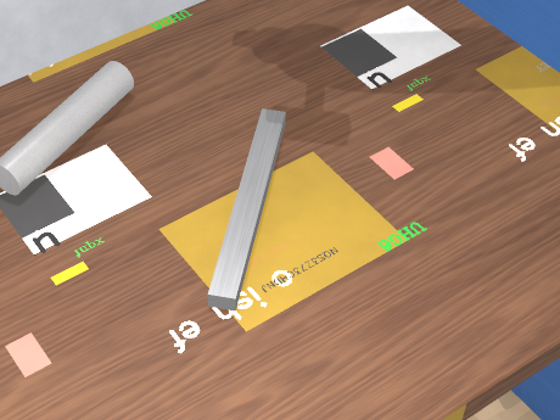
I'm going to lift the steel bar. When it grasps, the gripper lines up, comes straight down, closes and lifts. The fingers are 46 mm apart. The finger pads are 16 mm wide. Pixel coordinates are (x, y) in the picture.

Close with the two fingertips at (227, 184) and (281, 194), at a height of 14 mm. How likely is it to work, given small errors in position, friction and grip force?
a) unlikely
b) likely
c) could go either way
c
